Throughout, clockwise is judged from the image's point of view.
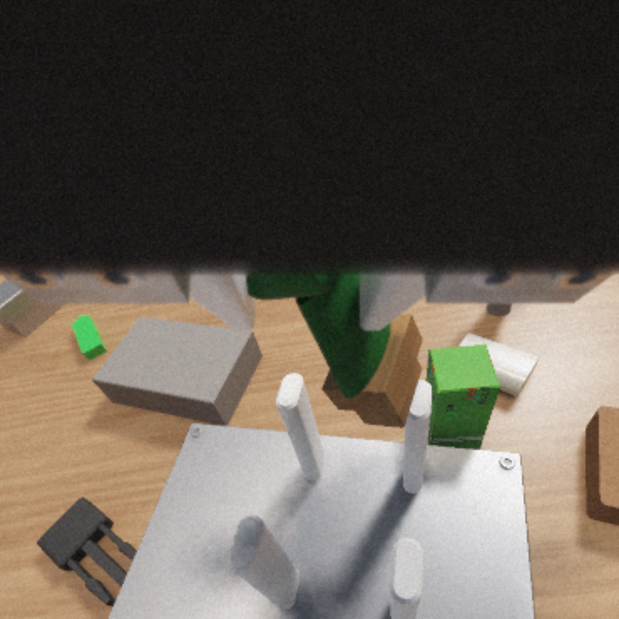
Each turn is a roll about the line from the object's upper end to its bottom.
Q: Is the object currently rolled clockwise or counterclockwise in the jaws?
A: clockwise

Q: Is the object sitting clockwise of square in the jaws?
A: yes
